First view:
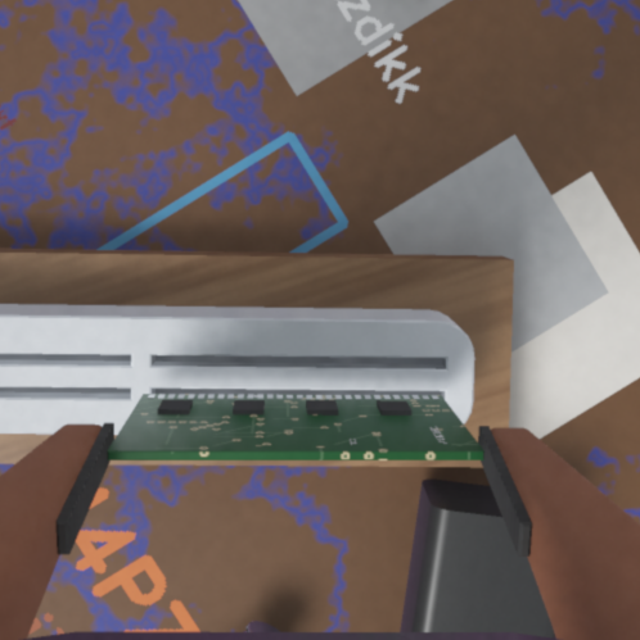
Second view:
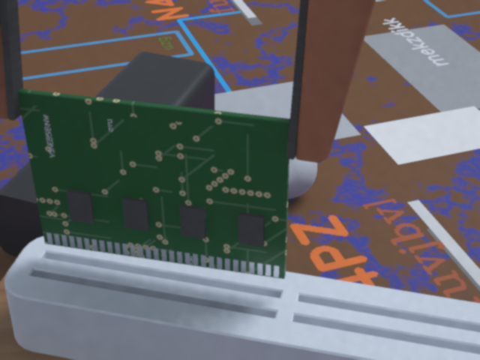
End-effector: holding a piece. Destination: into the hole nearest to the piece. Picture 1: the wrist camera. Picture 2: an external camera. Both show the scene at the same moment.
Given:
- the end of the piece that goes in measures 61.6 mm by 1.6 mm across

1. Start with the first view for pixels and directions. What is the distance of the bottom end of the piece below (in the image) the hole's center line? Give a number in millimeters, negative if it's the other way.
-1
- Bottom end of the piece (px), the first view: (293, 398)
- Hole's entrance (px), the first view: (299, 395)
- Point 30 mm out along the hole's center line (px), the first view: (298, 429)
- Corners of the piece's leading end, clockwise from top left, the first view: (148, 393), (436, 395), (436, 402), (148, 401)
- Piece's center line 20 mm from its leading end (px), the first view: (295, 421)
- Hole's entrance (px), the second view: (159, 273)
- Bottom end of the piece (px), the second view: (162, 259)
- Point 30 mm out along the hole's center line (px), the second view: (154, 175)
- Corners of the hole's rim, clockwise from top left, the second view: (46, 251), (280, 290), (278, 297), (42, 256)
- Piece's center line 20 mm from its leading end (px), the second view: (157, 194)
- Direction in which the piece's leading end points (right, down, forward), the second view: [0.01, 0.82, 0.57]
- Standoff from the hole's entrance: 5 mm
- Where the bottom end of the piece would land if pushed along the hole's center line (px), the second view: (163, 275)
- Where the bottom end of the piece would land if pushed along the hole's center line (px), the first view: (293, 392)
